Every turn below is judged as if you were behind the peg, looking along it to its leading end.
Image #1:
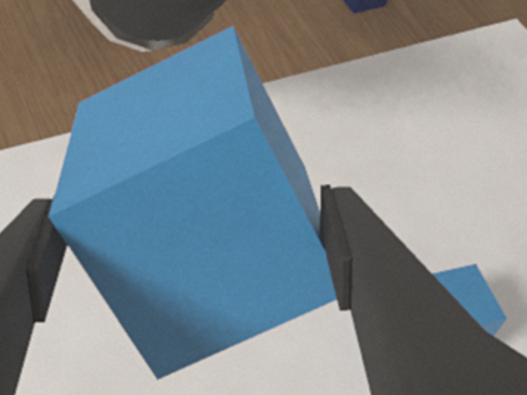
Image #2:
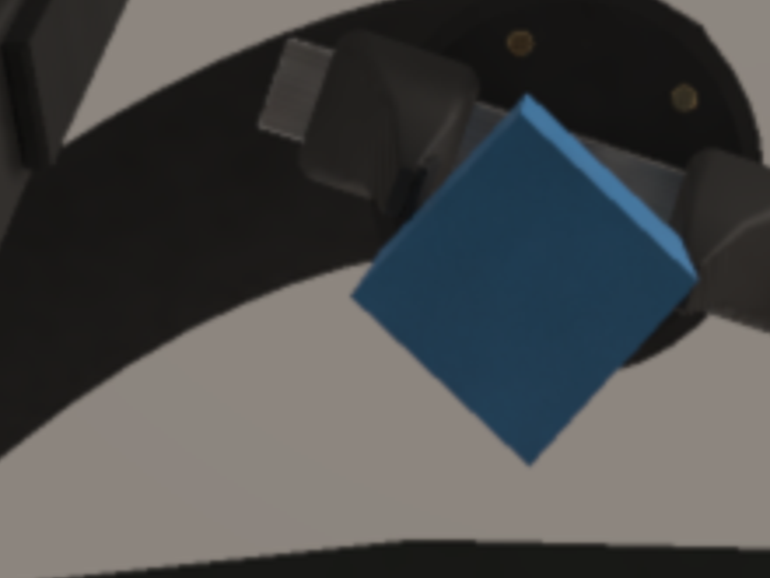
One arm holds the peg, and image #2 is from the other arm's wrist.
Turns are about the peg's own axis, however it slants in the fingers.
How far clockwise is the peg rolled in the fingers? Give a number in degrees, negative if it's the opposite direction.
-24.5
